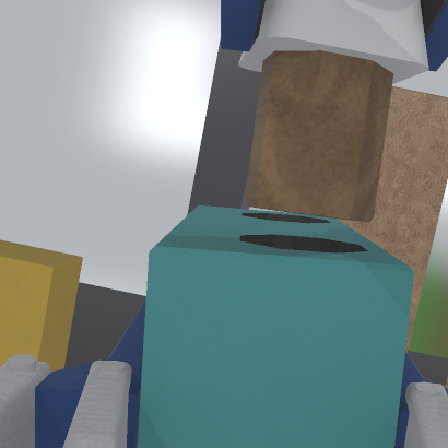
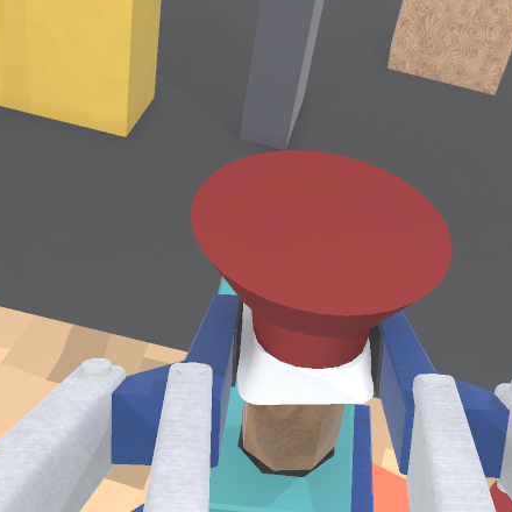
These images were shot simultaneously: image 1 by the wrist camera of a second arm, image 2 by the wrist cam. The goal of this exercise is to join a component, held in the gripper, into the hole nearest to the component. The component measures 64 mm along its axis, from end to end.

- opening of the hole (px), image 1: (302, 243)
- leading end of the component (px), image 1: (307, 214)
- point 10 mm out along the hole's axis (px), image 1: (307, 191)
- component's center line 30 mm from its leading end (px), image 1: (329, 53)
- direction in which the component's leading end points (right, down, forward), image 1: [-0.13, 0.99, 0.06]
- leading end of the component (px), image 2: (287, 434)
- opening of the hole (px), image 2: (287, 434)
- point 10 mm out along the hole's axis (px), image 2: (290, 409)
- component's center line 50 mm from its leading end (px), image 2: (313, 275)
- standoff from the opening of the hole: 6.0 mm
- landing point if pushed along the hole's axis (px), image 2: (286, 448)
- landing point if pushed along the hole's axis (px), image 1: (304, 245)

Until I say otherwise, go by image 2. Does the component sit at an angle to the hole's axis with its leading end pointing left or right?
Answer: left

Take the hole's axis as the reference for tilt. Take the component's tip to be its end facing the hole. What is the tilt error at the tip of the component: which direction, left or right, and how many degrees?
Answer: Left, 3°

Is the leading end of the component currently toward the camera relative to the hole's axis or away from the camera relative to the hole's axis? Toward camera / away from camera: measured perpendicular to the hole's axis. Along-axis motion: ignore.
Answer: toward

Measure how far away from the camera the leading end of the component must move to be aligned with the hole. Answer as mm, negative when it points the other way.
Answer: +4.4

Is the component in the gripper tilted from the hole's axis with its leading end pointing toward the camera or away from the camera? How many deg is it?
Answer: toward, 4°

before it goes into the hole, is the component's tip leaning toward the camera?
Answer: yes

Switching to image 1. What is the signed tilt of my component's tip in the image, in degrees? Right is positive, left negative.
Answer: -2°
